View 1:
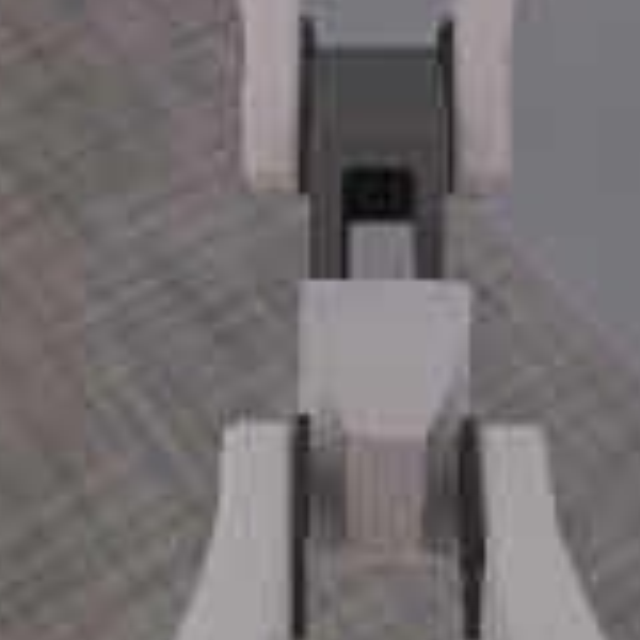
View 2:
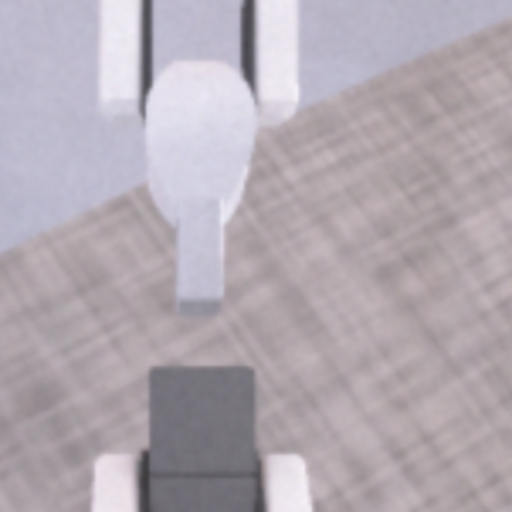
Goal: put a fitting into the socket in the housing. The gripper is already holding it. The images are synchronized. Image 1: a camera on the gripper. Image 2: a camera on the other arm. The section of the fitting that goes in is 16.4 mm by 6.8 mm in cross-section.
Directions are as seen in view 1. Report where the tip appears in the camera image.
[379, 284]
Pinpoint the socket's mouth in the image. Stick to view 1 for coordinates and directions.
[377, 235]
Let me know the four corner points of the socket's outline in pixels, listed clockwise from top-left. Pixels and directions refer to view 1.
[347, 171], [410, 171], [406, 298], [345, 297]
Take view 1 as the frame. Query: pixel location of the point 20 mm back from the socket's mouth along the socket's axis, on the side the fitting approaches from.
[380, 330]
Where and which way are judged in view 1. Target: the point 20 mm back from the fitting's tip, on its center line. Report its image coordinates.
[382, 386]
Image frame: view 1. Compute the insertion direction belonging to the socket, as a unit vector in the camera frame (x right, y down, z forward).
[0.01, -0.60, 0.80]
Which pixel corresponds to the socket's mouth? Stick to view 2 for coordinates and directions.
[199, 376]
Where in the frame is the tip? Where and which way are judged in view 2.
[199, 308]
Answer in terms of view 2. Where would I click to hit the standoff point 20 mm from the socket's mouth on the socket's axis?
[199, 249]
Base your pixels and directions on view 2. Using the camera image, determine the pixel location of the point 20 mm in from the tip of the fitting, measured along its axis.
[198, 184]
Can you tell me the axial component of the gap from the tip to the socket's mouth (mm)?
11
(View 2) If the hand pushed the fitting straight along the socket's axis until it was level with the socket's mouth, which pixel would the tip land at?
[199, 376]
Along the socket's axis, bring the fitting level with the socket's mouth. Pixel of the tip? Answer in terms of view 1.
[378, 235]
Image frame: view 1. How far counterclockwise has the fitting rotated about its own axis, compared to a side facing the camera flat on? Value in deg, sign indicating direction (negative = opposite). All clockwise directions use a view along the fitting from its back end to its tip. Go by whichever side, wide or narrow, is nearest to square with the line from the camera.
-3
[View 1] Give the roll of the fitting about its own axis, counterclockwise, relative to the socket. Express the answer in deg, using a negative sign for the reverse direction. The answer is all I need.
0
